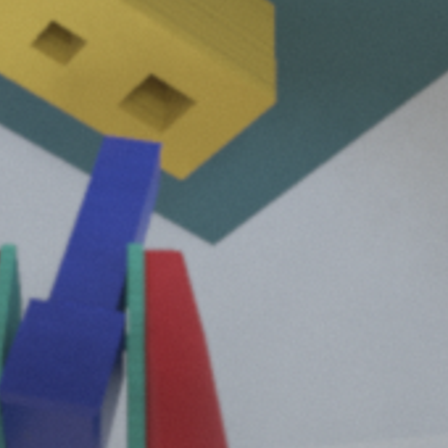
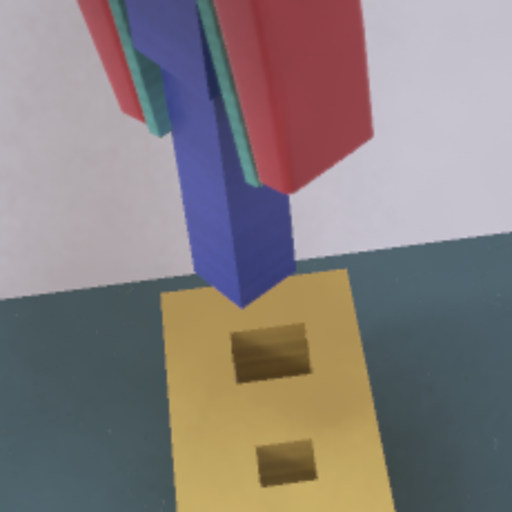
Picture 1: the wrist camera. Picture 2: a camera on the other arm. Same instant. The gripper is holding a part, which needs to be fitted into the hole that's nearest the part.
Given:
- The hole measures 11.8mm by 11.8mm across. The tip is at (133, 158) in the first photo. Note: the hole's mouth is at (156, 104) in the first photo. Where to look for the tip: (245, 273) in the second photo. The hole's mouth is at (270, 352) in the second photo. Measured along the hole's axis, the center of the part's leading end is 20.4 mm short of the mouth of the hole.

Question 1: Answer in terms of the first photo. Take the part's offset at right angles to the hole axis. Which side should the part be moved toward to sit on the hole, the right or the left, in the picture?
right

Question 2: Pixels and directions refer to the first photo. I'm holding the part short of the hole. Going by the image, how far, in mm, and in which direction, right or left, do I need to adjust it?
3.1 mm, right

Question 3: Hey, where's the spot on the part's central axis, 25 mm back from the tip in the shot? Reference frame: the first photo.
(103, 257)

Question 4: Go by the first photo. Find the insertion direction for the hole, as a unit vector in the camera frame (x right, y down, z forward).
[0.08, -0.69, 0.72]

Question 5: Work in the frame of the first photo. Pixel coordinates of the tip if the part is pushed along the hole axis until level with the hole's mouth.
(143, 86)

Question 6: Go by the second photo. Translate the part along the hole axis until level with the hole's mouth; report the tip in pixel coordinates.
(260, 376)

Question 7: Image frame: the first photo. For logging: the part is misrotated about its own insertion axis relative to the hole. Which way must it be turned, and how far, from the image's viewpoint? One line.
clockwise 36 degrees

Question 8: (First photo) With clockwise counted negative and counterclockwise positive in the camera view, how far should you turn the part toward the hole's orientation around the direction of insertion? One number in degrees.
-36°

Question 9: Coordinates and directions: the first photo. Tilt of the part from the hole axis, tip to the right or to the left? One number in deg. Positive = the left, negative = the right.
-6

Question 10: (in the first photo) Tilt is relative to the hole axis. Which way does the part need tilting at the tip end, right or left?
Left

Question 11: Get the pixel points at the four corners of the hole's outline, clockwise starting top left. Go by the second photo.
(229, 332), (304, 322), (313, 373), (235, 384)

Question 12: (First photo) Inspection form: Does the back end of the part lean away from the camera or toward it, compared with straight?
The back end leans 3° toward the camera.

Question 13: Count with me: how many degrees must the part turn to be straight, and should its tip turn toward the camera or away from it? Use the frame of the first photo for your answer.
3 degrees, toward the camera.

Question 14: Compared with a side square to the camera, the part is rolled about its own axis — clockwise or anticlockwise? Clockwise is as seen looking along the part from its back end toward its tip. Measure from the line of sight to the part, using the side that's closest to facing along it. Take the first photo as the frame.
Anticlockwise

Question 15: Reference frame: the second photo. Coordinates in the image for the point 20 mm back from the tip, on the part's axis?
(232, 171)

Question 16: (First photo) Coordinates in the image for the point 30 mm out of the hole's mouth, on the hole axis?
(143, 215)

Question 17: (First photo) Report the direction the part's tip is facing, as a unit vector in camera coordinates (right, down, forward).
[0.18, -0.62, 0.76]

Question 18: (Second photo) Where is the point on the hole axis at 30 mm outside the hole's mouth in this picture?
(249, 197)

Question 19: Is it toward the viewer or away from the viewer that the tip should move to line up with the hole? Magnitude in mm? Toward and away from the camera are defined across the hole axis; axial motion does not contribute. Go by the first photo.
Away, 4.3 mm

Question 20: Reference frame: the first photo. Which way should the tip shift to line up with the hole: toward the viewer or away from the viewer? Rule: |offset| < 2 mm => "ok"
Away
